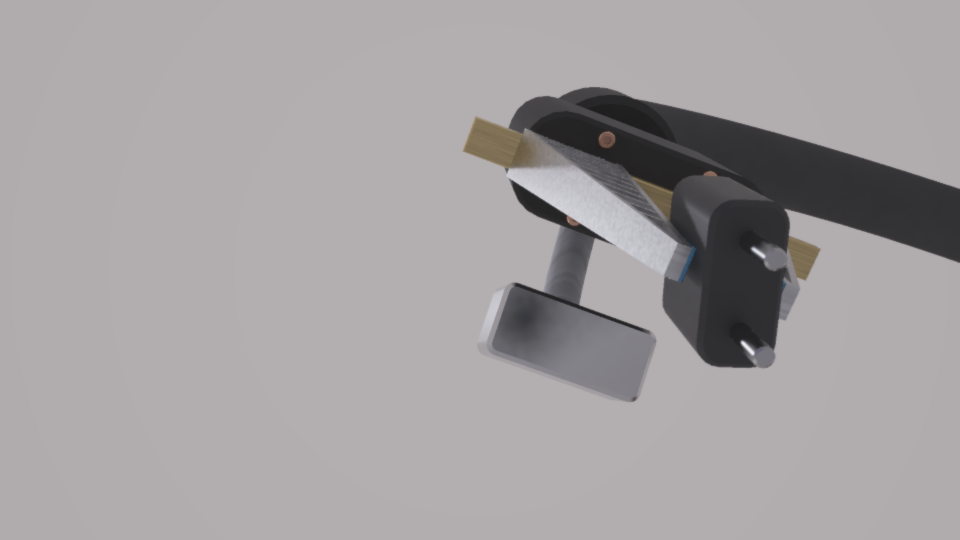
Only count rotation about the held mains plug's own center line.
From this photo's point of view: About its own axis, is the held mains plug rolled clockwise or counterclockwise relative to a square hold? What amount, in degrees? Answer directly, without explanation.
18° counterclockwise

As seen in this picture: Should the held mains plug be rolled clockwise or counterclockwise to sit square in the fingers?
Clockwise

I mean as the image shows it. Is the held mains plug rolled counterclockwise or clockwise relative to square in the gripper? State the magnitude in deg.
18° counterclockwise

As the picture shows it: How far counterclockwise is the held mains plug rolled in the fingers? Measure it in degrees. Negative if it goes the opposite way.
+18
